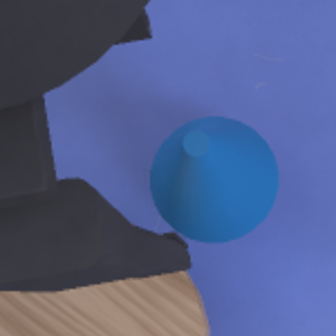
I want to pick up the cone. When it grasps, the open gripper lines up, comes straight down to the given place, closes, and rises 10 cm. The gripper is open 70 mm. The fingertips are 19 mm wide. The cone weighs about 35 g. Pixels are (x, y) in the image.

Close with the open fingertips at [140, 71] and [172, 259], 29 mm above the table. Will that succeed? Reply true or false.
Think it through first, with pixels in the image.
Way in: clear.
The fingers overlap it by 11 mm from their tips.
They meet a corner or a slope.
That's too steep for friction to hold.
Answer: false
